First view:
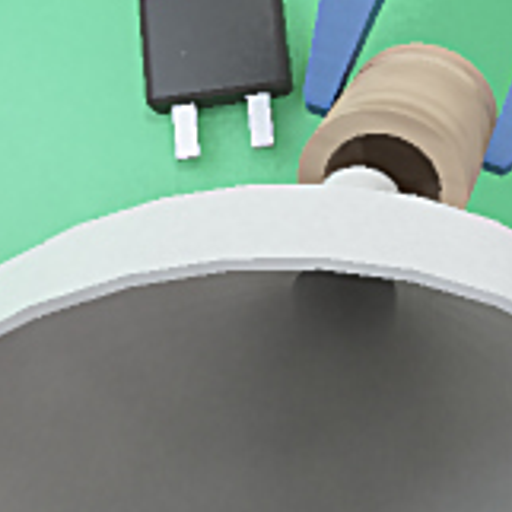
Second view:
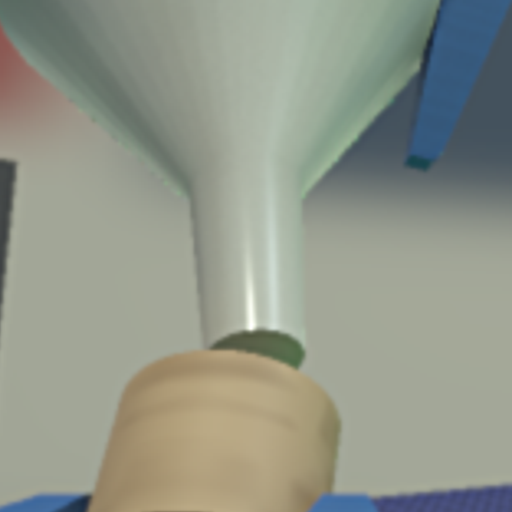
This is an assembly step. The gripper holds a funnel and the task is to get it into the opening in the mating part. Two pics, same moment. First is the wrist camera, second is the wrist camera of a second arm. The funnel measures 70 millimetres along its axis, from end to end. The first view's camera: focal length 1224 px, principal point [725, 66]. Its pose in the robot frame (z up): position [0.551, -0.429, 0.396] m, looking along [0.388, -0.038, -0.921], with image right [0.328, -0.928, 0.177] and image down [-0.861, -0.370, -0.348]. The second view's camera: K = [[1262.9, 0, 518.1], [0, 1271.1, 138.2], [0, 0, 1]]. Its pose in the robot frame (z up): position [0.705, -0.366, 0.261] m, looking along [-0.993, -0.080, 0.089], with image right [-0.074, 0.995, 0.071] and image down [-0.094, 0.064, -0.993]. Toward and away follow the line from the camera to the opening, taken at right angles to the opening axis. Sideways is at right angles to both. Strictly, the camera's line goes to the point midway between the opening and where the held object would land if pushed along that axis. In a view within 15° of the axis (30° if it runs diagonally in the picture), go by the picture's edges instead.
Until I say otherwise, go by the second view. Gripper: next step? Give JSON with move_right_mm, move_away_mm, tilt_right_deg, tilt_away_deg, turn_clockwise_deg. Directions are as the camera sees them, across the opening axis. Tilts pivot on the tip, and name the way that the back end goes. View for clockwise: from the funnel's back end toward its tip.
{"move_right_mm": -1.0, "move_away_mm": 1.0, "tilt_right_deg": 12, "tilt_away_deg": 3, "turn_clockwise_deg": 0}
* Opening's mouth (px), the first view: [382, 186]
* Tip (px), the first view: [358, 205]
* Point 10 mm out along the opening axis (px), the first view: [360, 226]
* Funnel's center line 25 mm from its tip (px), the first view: [341, 316]
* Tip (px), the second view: [254, 358]
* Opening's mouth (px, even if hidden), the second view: [231, 420]
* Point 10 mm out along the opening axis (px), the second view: [248, 339]
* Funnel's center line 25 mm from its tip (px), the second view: [245, 172]
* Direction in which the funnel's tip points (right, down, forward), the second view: [0.18, 0.72, -0.67]
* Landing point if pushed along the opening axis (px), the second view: [243, 415]
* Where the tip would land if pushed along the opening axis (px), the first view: [374, 178]

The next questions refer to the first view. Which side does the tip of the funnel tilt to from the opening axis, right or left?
Left
